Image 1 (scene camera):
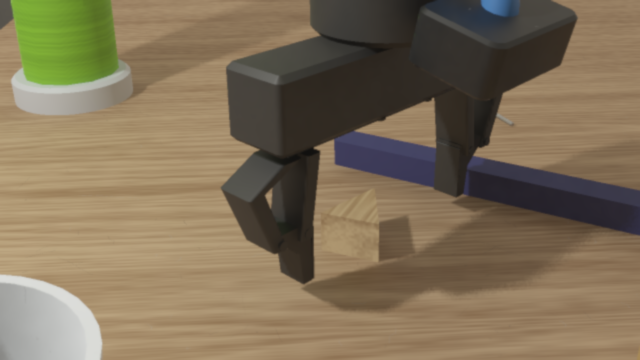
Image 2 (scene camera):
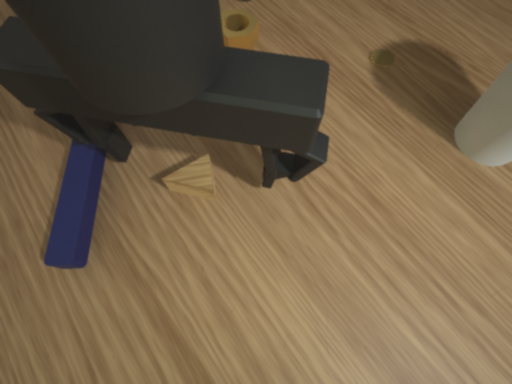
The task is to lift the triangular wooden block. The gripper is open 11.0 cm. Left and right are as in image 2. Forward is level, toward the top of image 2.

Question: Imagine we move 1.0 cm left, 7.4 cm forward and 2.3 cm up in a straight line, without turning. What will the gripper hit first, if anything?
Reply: Nothing
